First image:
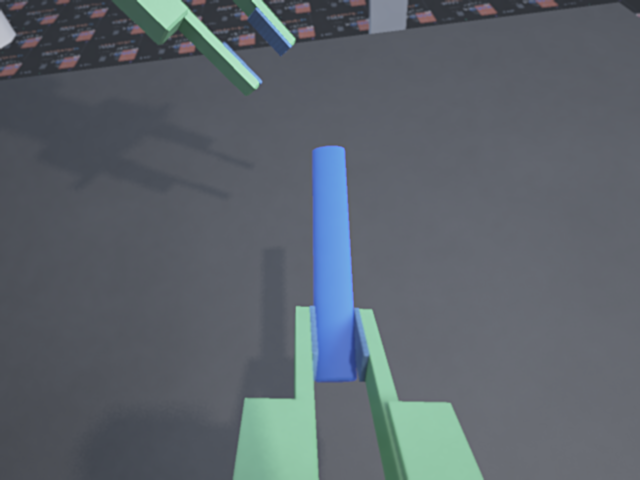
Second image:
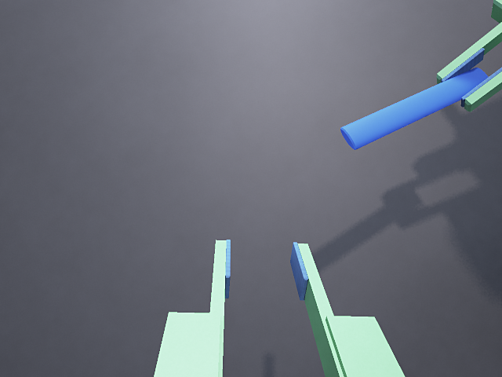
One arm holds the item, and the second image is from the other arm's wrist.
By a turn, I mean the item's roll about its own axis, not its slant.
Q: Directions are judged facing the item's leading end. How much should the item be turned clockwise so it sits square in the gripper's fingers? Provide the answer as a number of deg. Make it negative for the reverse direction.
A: -10
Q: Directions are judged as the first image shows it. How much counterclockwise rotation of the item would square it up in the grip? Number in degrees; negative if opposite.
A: -10
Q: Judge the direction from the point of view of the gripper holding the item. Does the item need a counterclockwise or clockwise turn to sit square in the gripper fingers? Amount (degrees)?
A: 10 deg clockwise
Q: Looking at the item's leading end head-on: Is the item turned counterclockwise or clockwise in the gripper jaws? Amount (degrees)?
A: 10 deg clockwise
